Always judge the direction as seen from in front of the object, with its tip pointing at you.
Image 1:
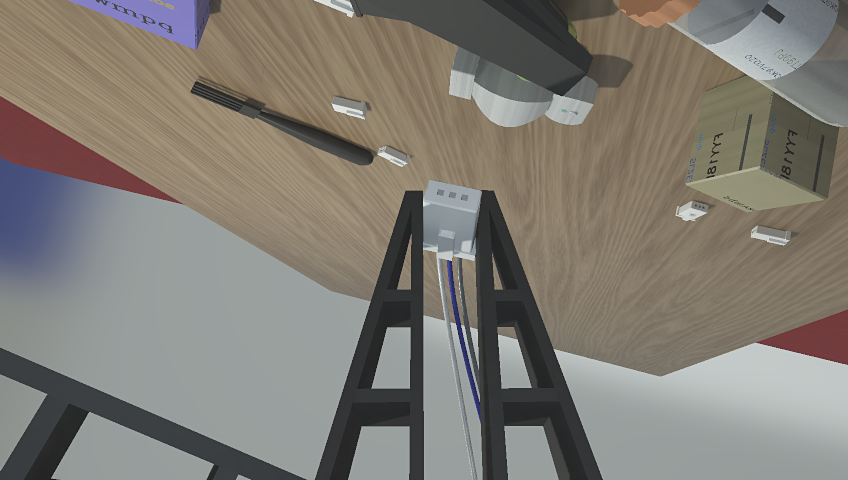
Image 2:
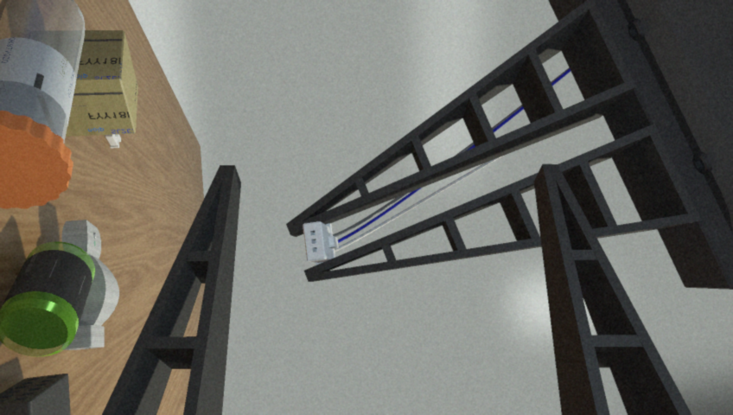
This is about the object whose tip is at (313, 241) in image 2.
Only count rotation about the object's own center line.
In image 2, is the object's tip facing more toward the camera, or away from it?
toward

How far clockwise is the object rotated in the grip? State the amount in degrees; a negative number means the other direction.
+14
